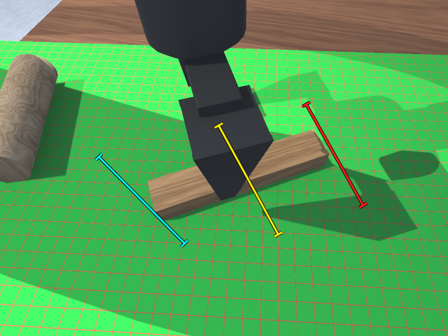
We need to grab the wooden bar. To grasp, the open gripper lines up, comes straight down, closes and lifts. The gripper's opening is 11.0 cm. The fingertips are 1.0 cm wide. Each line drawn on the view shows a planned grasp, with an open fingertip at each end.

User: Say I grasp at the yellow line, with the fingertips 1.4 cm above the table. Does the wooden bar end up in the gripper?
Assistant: Yes.
